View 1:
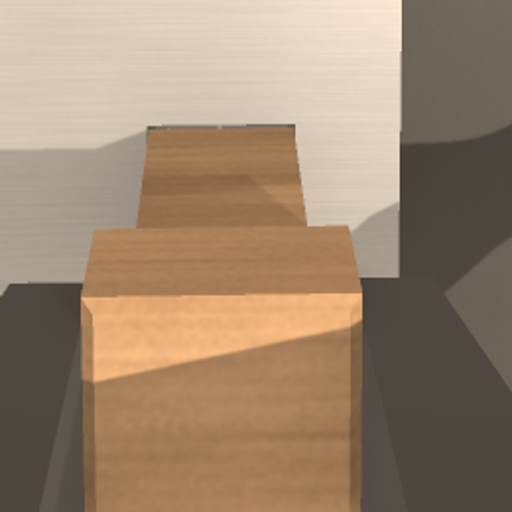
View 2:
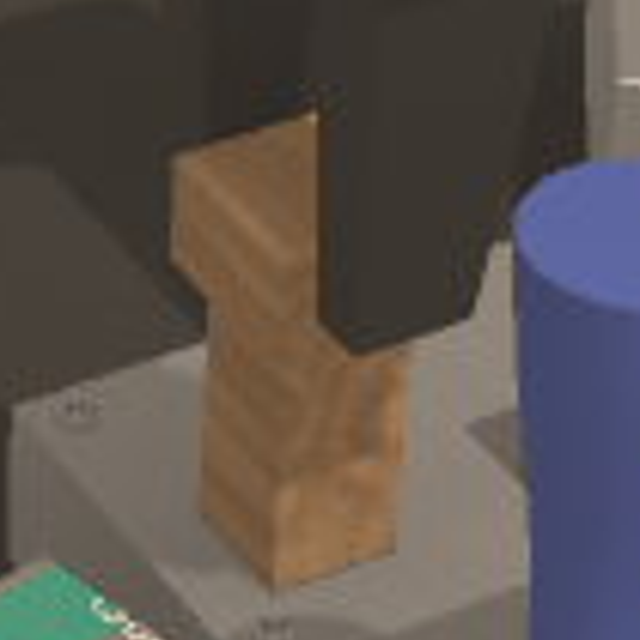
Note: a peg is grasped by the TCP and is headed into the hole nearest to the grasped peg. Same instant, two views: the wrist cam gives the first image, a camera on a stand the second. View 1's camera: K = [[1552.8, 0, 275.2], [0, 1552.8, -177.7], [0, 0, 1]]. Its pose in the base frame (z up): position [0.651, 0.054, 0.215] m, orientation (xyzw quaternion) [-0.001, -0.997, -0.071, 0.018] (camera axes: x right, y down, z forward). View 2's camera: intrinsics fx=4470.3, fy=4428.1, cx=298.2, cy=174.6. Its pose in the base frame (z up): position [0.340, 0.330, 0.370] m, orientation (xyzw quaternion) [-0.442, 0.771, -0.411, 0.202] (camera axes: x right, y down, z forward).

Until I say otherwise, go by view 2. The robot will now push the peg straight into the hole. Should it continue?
Yes. It's lined up and straight, so guide it straight in.
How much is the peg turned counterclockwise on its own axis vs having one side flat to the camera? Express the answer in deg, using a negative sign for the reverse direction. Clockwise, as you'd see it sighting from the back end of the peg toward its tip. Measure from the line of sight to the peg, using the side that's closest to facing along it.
+34
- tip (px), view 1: [221, 197]
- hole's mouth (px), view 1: [221, 195]
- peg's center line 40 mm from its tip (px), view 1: [222, 380]
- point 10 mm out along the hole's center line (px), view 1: [221, 233]
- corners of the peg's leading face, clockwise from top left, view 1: [149, 129], [293, 128], [293, 265], [150, 267]
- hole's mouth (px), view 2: [297, 530]
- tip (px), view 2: [296, 529]
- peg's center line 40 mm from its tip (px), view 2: [315, 239]
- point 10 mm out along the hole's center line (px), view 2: [301, 460]
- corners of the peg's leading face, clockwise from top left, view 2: [198, 511], [318, 469], [394, 548], [272, 592]
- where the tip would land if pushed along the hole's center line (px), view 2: [295, 530]
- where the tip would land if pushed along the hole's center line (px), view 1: [221, 197]
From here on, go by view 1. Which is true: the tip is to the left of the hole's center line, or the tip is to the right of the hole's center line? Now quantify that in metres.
0.0000 m
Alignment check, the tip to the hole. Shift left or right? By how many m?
0.0000 m
